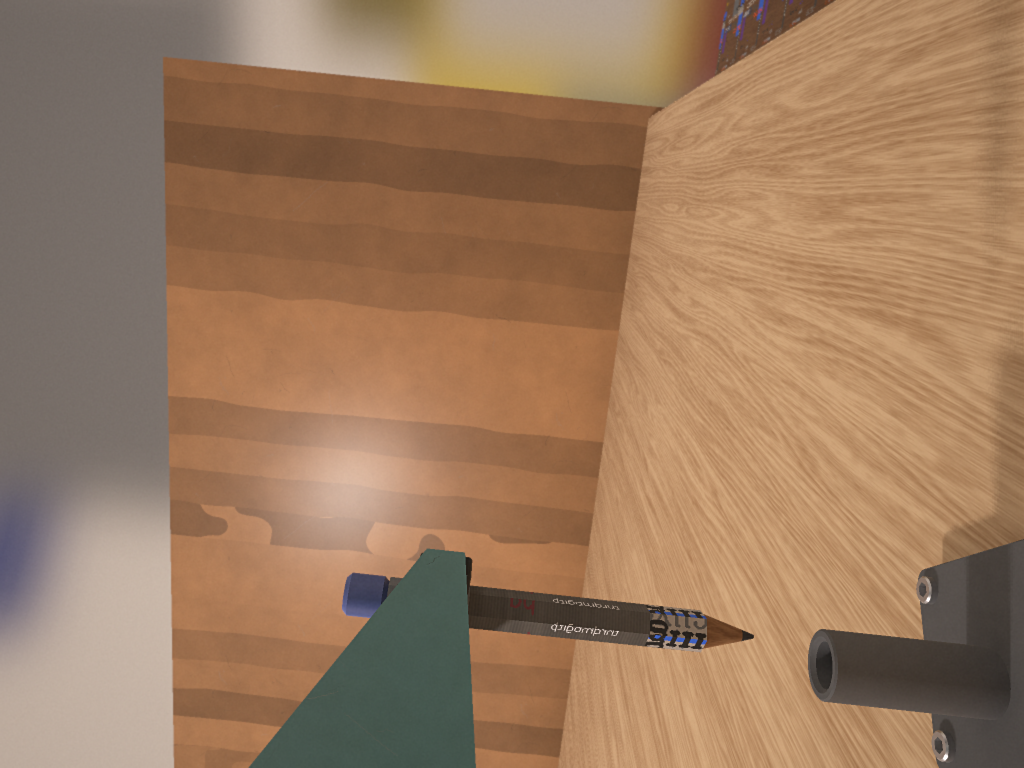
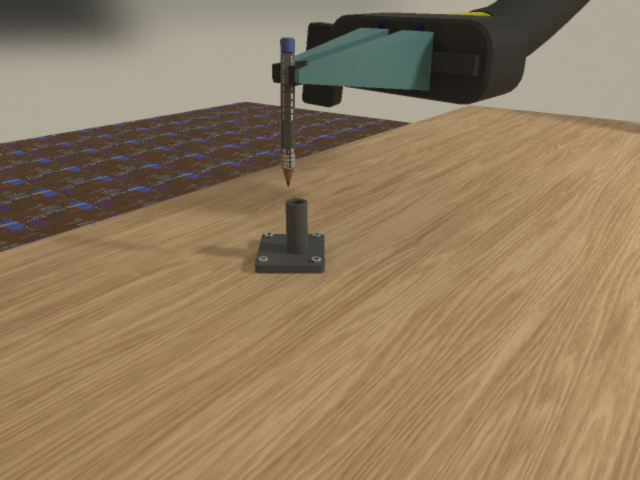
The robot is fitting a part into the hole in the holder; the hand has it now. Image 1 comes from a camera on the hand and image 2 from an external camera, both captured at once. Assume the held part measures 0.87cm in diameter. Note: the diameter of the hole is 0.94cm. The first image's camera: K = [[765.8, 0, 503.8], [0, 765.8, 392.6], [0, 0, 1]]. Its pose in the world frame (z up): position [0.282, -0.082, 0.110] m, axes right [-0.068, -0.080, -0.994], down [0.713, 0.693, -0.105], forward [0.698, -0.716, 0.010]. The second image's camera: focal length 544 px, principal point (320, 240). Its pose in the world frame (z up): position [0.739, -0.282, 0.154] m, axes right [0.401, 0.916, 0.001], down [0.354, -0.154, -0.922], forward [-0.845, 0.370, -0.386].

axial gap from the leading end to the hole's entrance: 12.0 mm

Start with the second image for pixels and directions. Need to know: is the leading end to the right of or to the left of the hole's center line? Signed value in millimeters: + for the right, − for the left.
-5.1

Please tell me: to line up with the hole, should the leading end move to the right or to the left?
right
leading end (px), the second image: (288, 186)
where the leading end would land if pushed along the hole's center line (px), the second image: (288, 204)

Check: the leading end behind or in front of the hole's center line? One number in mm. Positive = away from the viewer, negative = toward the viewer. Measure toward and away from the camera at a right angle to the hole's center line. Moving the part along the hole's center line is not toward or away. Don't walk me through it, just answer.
-5.6

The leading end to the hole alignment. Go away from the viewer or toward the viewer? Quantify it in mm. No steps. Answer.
away, 5.6 mm
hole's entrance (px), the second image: (296, 201)
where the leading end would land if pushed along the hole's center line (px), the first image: (808, 642)
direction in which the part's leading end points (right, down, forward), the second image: [-0.01, 0.95, 0.30]
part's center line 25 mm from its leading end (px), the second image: (288, 146)

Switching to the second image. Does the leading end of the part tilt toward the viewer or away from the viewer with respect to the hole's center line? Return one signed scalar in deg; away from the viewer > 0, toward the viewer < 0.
-5

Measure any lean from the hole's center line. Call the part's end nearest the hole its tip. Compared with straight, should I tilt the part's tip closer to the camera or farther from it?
Farther from the camera.
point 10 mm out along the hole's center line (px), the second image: (296, 186)
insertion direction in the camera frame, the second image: [0.00, 0.92, 0.39]

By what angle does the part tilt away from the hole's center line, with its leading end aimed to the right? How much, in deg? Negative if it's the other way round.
-1
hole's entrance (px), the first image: (820, 664)
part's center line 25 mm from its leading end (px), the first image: (640, 624)
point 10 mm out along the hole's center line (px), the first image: (772, 659)
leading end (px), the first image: (753, 636)
